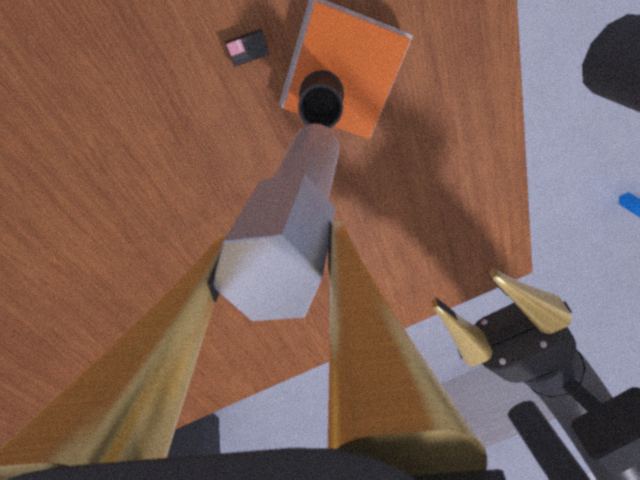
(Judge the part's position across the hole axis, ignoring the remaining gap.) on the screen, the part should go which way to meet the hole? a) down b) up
b

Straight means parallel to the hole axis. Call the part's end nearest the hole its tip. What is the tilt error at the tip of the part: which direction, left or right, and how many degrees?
Right, 5°
